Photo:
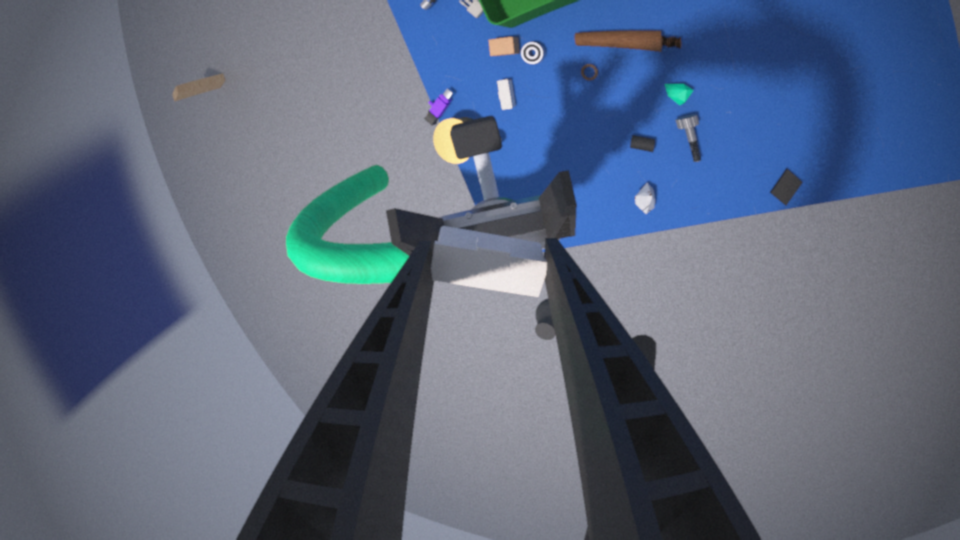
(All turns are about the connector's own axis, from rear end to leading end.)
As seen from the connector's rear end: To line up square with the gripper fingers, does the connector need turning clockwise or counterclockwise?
Counterclockwise
